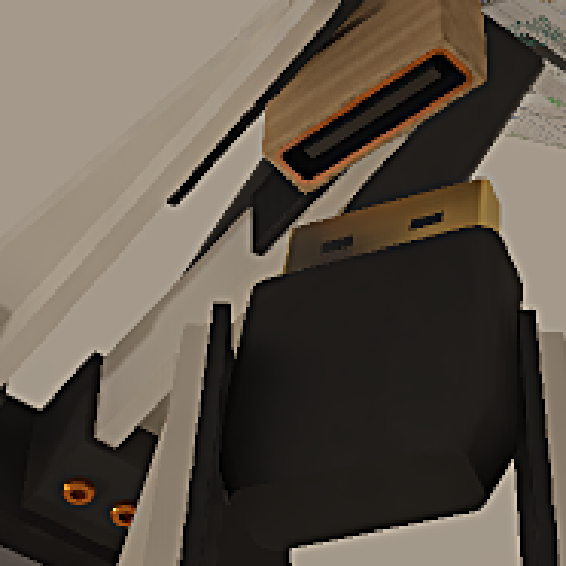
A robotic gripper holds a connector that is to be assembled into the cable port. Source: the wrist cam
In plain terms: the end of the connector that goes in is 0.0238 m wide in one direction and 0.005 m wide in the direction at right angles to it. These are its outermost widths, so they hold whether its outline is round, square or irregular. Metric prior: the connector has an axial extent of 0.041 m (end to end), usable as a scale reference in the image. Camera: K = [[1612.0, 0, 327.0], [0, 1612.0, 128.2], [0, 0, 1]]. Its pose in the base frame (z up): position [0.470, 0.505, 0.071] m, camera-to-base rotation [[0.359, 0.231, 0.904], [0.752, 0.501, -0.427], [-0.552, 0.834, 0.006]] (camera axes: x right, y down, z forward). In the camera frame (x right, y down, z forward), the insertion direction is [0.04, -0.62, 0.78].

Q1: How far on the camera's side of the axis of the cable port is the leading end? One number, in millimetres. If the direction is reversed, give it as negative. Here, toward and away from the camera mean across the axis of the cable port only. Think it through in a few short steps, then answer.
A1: Leading end at (394, 218), cable port at (371, 118)
Gap along the axis ≈ 10.0 mm
Pushed straight in, it lands at (394, 160)
Its miss has a component of 42.2 px further from the camera
Scale that way ≈ 6.79 px/mm
Offset = 42.2 / 6.79 = 6.2 mm
So: -6.2
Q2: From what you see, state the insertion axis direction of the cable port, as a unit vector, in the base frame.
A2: [0.58, -0.62, -0.53]
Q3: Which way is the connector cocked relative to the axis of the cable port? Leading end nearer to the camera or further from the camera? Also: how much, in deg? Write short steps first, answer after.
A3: Leading end at (394, 218)
30 mm back along its center line: (368, 413)
If it were straight, that would be at (393, 425)
The difference has a component of 9.8 px nearer to the camera
At about 6.97 px/mm, that's 9.8 / 6.97 = 1.4 mm
Its rear end leans asin(1.4 / 30) = 3° that way, so its leading end points further from the camera
So: Further, 3°
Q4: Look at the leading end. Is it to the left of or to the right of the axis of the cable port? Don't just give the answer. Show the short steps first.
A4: Leading end at (394, 218), cable port at (371, 118)
Gap along the axis ≈ 10.0 mm
Pushed straight in, it lands at (394, 160)
Its miss has a component of 23.4 px to the right
Scale that way ≈ 8.72 px/mm
Offset = 23.4 / 8.72 = 2.7 mm
So: Right
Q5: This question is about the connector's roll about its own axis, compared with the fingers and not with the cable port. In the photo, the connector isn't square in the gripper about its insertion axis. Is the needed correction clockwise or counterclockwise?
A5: Clockwise
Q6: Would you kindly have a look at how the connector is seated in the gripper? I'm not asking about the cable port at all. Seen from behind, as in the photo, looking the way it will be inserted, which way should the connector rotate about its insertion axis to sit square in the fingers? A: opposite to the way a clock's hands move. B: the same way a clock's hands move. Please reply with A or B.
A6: B
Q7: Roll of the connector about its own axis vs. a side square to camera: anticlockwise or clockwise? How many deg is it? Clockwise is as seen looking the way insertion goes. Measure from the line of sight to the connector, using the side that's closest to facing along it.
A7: Anticlockwise, 28°
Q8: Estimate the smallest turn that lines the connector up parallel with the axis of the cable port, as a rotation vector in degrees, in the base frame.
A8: [-3, 1, -4]
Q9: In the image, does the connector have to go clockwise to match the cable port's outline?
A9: No.
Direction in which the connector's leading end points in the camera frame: [0.12, -0.58, 0.81]
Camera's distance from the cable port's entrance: 18.3 cm
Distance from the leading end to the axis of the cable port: 6.8 mm
